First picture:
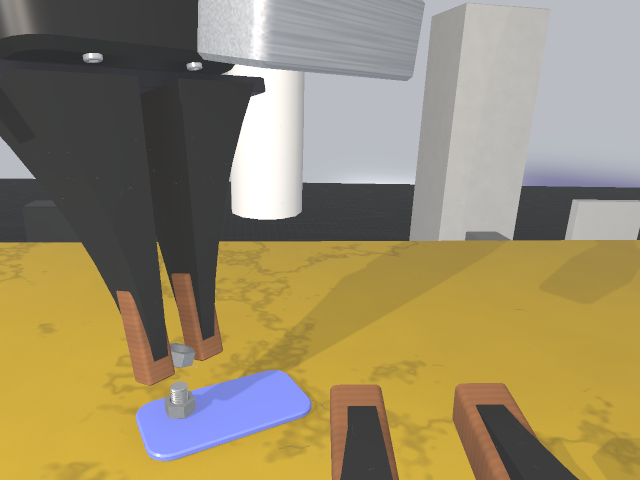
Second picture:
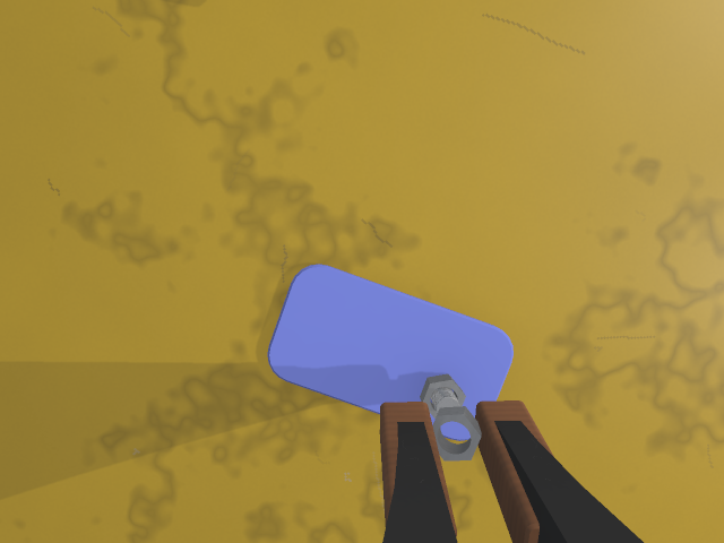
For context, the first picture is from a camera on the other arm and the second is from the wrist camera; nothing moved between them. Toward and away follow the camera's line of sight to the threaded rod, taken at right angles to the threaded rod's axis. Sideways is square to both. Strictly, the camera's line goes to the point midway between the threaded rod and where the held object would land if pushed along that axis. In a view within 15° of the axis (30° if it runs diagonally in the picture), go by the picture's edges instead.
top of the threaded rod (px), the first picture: [179, 385]
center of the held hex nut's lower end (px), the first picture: [176, 362]
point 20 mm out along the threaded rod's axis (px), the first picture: [176, 335]
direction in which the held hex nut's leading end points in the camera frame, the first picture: [-0.25, 0.96, 0.08]
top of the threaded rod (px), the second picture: [448, 408]
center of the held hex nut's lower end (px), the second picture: [456, 428]
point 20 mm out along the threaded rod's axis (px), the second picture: [467, 449]
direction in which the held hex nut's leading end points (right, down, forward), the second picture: [0.30, -0.06, 0.95]
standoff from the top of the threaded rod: 9.3 mm
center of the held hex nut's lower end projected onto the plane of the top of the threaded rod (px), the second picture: [448, 411]
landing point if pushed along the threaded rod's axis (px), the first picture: [177, 384]
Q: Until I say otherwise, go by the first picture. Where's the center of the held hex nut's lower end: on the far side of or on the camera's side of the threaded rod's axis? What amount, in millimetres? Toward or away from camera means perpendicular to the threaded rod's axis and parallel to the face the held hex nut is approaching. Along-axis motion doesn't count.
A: 0.5 mm to the far side
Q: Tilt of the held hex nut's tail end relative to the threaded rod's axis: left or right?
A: right
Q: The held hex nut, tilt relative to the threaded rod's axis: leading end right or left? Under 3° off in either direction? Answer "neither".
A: left
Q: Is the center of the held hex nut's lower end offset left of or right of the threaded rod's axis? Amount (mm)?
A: 0.3 mm left
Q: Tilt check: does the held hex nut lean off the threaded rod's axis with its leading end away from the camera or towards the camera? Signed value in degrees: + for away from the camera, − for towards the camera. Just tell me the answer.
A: -8
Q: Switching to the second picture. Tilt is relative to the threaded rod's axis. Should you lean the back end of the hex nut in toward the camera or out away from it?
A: away
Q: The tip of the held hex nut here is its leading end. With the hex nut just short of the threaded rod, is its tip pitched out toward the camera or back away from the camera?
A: Back away from the camera
